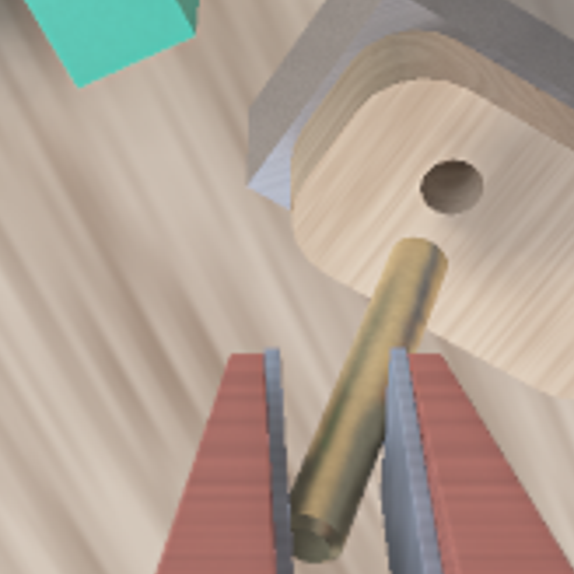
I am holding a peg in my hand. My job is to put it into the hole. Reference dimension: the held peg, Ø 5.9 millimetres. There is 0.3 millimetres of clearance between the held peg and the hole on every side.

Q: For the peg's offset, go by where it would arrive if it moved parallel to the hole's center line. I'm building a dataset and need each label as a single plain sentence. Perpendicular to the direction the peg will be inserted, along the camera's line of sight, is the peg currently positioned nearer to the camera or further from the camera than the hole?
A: It is positioned further from the camera.
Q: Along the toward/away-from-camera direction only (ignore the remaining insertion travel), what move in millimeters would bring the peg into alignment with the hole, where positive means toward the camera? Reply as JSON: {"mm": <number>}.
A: {"mm": 3.0}
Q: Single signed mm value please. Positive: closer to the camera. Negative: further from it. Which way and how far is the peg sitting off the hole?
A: -3.0
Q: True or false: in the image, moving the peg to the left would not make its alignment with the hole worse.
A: False
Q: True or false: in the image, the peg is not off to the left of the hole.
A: False
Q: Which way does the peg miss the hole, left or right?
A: left
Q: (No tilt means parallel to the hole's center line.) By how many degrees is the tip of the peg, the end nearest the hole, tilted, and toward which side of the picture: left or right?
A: 20° to the right
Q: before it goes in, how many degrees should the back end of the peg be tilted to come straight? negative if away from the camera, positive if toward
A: +6°
